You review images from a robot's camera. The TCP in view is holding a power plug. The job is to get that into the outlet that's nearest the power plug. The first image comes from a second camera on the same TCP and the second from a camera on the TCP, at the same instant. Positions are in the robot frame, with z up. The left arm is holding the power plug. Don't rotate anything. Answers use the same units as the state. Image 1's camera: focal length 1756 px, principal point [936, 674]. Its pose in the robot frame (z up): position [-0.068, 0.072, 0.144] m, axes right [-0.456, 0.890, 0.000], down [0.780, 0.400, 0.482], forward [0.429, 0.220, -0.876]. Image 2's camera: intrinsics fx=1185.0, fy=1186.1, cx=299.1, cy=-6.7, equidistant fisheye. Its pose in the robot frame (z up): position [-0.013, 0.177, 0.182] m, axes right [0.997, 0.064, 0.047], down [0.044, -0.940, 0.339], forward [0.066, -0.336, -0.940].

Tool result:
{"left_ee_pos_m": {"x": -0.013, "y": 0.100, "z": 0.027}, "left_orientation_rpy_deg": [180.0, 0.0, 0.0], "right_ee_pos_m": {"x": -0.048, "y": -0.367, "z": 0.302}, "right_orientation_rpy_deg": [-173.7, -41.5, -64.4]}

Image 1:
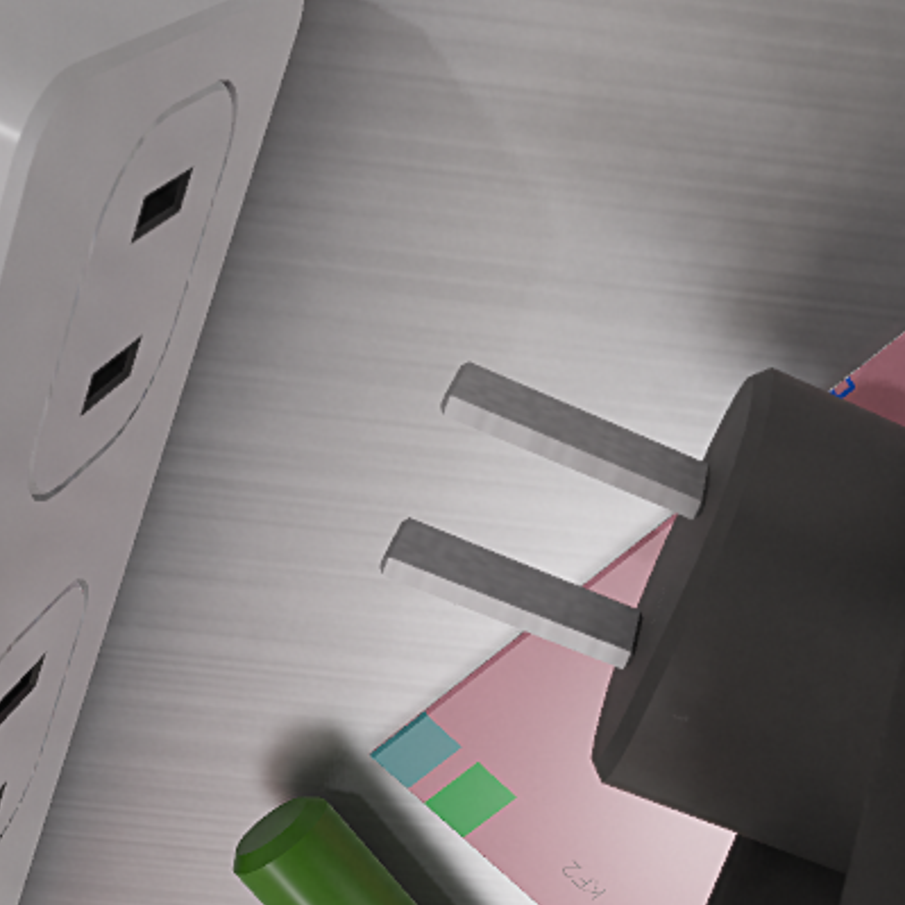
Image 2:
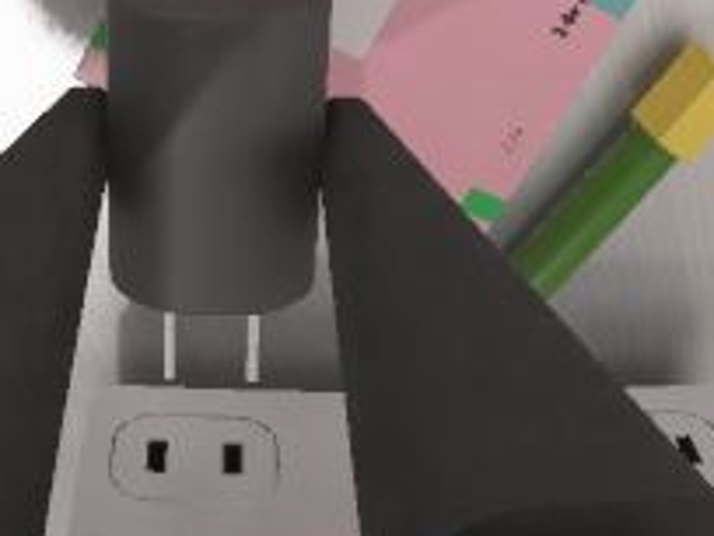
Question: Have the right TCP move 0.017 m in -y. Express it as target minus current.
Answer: {"x": 0.000, "y": -0.017, "z": 0.000}
